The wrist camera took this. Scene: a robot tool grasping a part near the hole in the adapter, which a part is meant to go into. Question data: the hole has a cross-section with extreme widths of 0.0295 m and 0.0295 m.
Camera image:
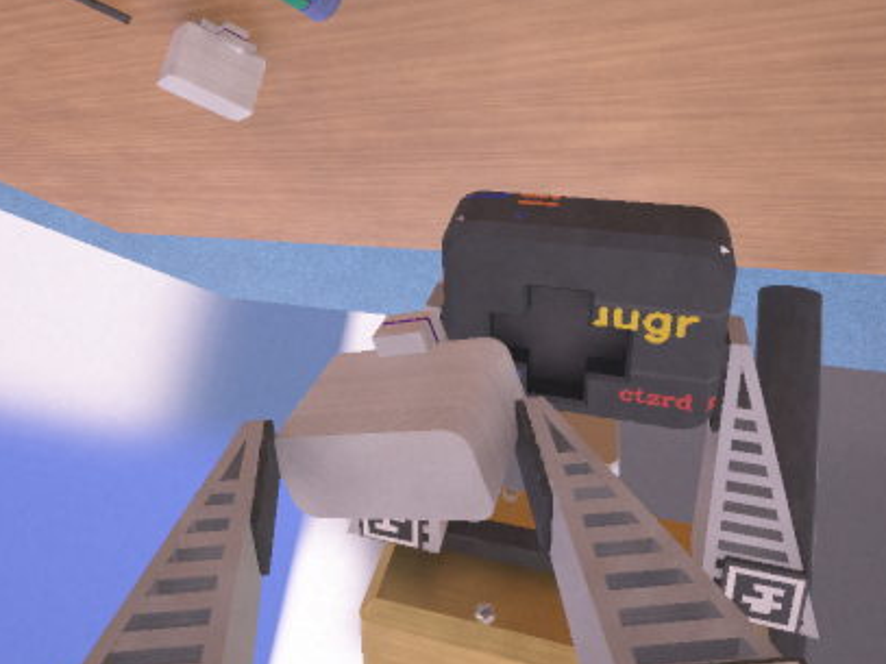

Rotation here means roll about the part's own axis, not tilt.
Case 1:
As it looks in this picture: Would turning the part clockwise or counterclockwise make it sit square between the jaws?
clockwise
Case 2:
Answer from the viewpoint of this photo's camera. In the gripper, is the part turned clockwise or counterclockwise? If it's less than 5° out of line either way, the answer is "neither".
counterclockwise
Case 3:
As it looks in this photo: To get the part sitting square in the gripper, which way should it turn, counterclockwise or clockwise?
clockwise
